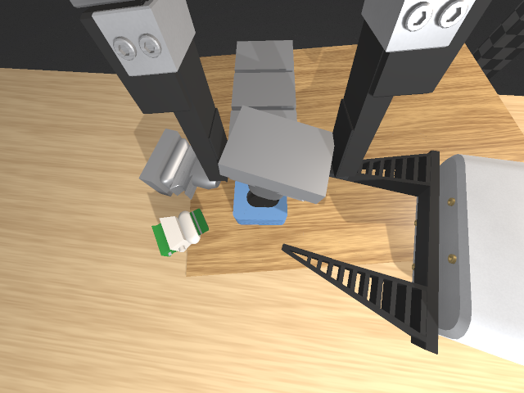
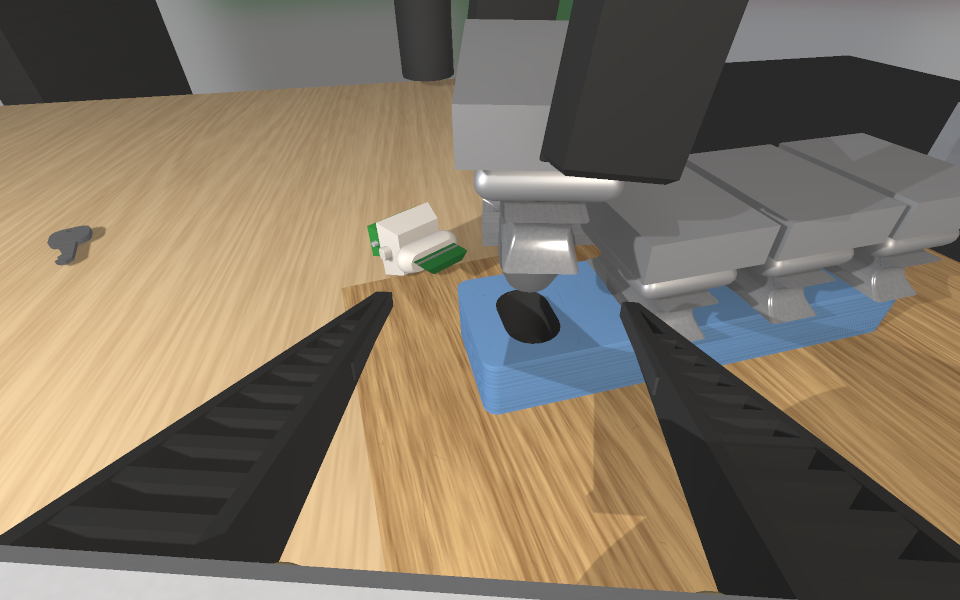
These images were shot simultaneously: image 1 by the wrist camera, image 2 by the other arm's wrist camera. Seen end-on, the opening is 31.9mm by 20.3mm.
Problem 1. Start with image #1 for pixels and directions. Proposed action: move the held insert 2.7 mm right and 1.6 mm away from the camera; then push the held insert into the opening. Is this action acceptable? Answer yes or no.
No. That move goes the wrong way. Swing the held insert's upper end 8° left, pivoting on its tip. Turn it 15° counterclockwise, as seen from its upper end. Shift the held insert 2.7 mm left and 1.6 mm away from the camera. Then push it straight in.
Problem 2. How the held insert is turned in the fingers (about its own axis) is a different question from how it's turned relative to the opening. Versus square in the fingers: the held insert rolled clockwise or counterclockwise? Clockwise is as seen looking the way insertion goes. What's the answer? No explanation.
Clockwise
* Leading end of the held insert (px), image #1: [265, 189]
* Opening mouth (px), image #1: [263, 197]
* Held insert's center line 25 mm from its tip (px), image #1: [270, 177]
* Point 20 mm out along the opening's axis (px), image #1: [262, 189]
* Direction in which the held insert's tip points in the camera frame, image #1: [-0.10, 0.36, 0.93]
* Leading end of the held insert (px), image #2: [527, 267]
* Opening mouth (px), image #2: [527, 314]
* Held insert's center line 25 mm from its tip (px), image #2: [534, 203]
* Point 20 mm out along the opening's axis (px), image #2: [529, 270]
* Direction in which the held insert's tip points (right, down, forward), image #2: [-0.01, 0.70, 0.71]
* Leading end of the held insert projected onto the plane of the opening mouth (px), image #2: [525, 319]
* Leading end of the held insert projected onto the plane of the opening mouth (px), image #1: [266, 198]
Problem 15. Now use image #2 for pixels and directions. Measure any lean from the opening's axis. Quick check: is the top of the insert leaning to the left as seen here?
No.
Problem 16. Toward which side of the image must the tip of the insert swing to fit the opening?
Right
